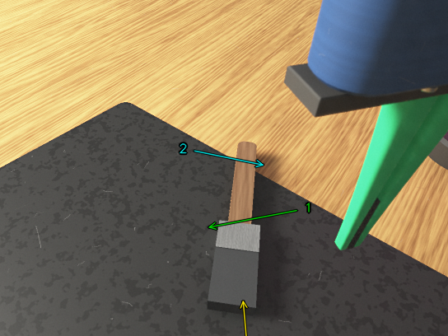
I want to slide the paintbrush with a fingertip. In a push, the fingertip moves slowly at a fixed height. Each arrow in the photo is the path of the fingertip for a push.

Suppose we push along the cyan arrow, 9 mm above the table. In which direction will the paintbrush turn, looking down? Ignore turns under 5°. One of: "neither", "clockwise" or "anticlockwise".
clockwise

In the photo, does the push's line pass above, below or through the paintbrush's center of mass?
Above it

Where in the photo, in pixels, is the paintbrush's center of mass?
(239, 222)
